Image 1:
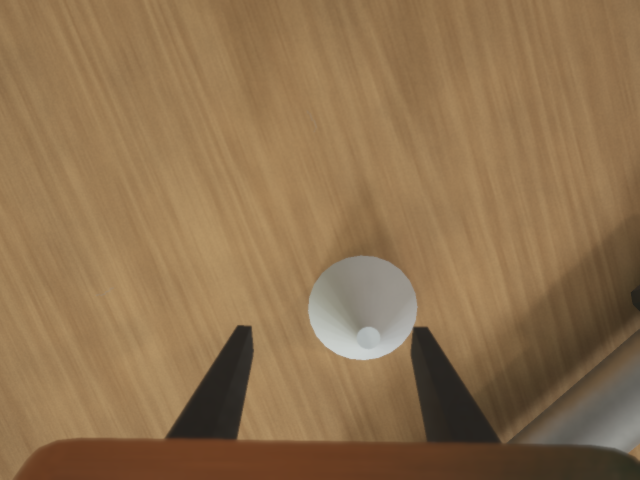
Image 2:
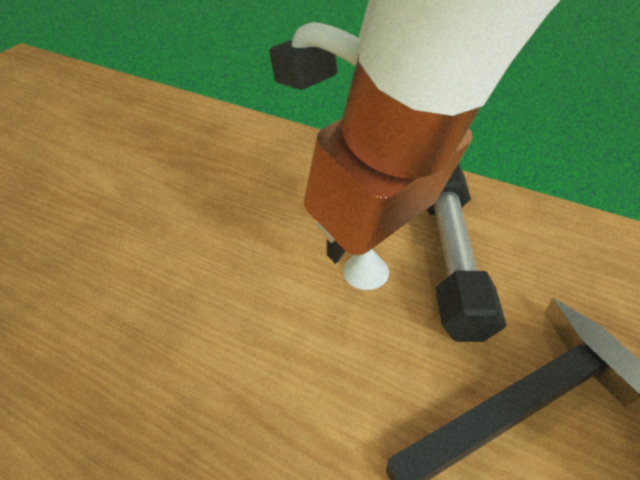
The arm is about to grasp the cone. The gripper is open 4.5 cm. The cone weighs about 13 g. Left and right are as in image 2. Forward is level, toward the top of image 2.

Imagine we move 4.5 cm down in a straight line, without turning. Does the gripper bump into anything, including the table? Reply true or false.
true
